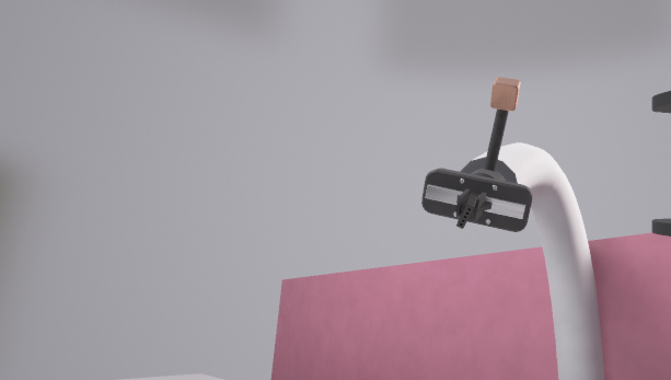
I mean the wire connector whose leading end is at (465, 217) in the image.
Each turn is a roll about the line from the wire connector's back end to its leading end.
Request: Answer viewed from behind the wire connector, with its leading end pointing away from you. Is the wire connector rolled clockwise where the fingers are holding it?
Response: No

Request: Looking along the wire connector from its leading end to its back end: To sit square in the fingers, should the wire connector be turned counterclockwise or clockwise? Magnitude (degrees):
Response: 17.8° counterclockwise
